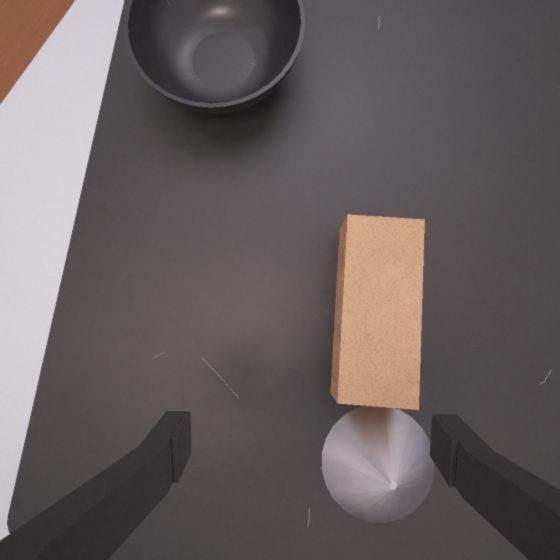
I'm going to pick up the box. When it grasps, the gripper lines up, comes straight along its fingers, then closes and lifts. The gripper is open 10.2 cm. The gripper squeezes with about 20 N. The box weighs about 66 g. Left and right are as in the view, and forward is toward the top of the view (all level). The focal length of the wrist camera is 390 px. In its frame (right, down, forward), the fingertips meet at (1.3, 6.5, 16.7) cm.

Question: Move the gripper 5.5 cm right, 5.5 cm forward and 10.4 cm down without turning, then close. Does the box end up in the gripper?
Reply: Yes.

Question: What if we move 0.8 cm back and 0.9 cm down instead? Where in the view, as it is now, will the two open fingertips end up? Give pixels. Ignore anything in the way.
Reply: (196, 444) and (423, 447)
